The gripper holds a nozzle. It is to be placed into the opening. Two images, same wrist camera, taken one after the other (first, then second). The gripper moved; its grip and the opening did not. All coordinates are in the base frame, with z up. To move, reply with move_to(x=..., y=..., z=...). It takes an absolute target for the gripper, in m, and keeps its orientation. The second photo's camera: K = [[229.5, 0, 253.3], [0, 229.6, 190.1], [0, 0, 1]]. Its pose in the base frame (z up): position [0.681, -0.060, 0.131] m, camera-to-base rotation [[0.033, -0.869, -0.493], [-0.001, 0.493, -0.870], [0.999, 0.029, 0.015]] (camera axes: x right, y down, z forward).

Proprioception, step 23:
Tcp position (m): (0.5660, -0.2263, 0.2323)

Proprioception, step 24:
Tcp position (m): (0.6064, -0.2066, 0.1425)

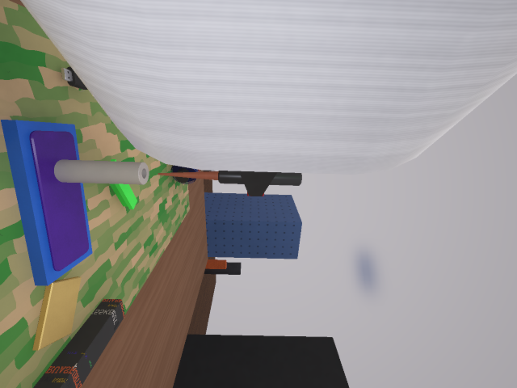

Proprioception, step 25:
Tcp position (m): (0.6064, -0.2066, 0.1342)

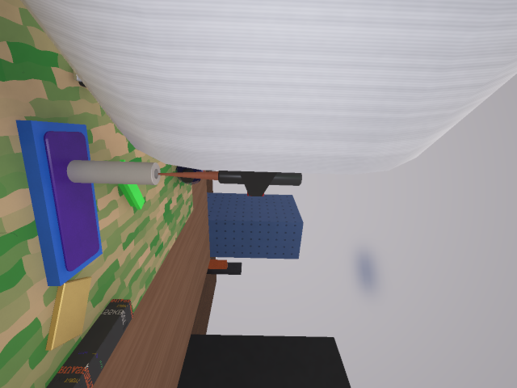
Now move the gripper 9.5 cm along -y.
move_to(x=0.6064, y=-0.3016, z=0.1342)

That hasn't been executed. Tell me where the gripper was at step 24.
(0.6064, -0.2066, 0.1425)
